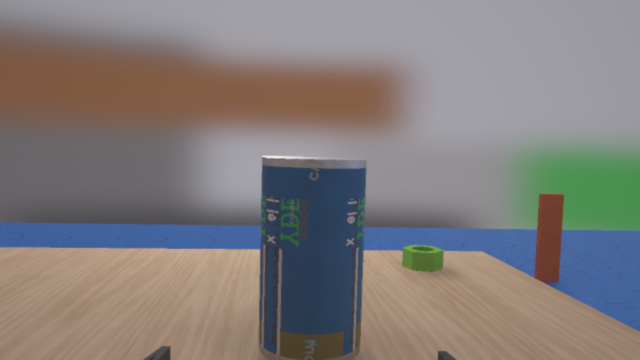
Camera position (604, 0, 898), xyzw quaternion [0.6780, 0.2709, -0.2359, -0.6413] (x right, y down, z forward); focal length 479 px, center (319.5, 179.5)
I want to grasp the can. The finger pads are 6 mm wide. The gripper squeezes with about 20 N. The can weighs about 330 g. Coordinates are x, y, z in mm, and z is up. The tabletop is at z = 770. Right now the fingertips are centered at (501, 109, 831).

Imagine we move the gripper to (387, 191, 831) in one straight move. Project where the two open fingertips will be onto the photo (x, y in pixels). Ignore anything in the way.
(191, 256) and (333, 259)

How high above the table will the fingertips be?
61 mm

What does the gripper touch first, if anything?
The can
